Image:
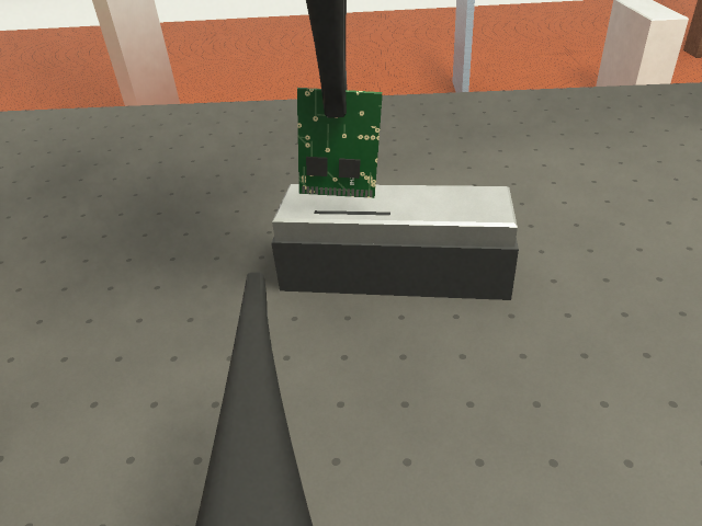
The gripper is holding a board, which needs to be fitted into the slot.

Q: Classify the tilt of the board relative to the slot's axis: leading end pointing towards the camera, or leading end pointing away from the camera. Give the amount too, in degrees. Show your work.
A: If it were straight, the board would be seen about 61° from end-on
It's seen about 60° from end-on
Its top leans 61 - 60 = 1° towards the camera, so its leading end points away from the camera
=> away, 1°

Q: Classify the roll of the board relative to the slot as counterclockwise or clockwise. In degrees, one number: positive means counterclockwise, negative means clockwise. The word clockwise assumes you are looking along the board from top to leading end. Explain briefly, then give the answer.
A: Across its leading end, its midline runs from (299,193) to (374,197)
Matched to the slot, that would run from (299,191) to (374,199)
So it's rolled about 5° counterclockwise
=> 5

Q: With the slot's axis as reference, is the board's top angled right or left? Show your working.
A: Leading end at (336,195)
30 mm back along its center line: (338,131)
If it were straight, that would be at (331,131)
The difference has a component of 7.2 px right
At about 2.41 px/mm, that's 7.2 / 2.41 = 3.0 mm
Its top leans asin(3.0 / 30) = 6° that way, so its leading end points left
=> right

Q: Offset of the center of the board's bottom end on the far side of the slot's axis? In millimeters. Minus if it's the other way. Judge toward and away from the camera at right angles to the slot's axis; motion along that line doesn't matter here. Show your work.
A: Leading end at (336,195), slot at (351,212)
Gap along the axis ≈ 9.3 mm
Pushed straight in, it lands at (338,213)
Its miss has a component of 0.8 px away from the camera
Scale that way ≈ 1.13 px/mm
Offset = 0.8 / 1.13 = 0.7 mm
=> 0.7

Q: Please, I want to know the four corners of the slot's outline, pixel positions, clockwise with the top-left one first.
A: (314,210), (390,212), (390,215), (313,213)

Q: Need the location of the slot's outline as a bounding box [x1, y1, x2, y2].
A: [313, 210, 390, 215]

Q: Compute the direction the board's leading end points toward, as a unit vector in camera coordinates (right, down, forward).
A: [-0.04, 0.81, 0.59]

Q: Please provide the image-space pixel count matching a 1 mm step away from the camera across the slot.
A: 1.1
